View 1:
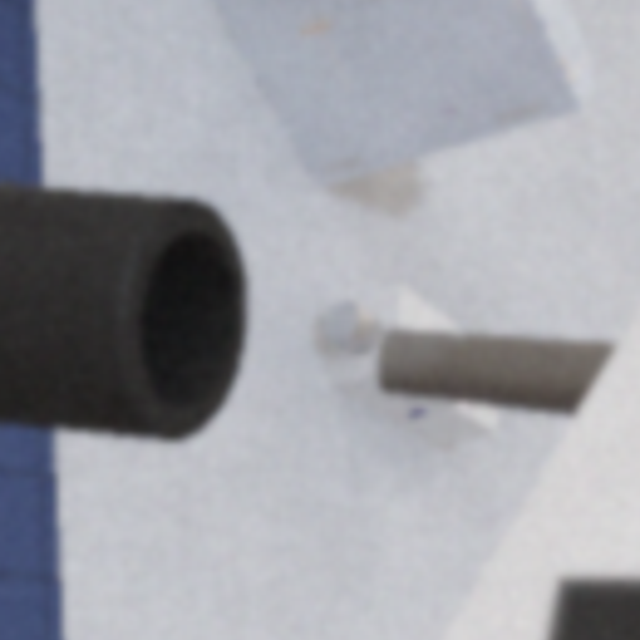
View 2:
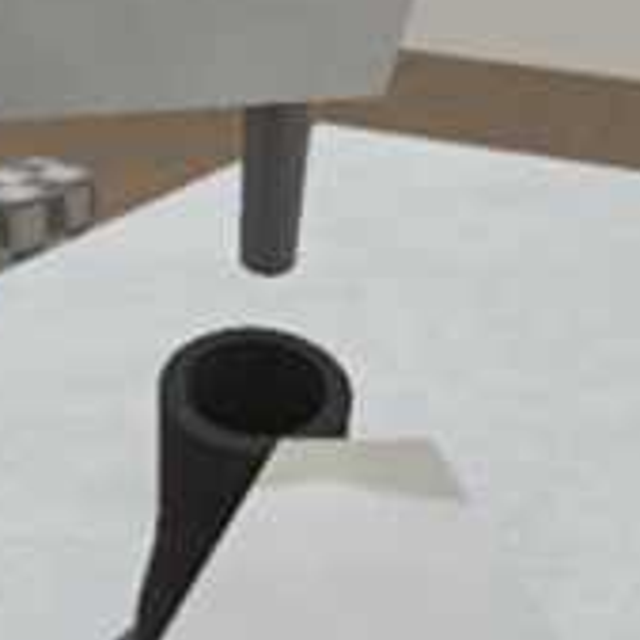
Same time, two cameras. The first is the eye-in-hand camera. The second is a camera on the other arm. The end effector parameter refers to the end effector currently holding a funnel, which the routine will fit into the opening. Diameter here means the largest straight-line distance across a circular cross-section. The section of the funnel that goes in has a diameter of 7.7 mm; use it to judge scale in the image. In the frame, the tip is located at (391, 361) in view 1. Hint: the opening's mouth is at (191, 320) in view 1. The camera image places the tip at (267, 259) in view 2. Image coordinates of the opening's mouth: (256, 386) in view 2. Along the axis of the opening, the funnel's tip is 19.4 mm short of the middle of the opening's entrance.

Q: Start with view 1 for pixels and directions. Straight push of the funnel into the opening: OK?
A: Yes. It's lined up and straight, so slide it straight in.
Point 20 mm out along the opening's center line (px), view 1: (395, 339)
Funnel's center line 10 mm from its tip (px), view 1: (496, 371)
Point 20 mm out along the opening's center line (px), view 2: (266, 241)
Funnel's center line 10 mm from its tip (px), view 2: (273, 177)
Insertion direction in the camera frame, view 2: [-0.09, 0.65, 0.76]
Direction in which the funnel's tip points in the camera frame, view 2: [-0.09, 0.65, 0.76]
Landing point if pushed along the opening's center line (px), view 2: (257, 399)
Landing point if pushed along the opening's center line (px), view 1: (194, 342)

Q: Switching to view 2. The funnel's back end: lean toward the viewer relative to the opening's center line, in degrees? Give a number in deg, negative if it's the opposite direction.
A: 0.0
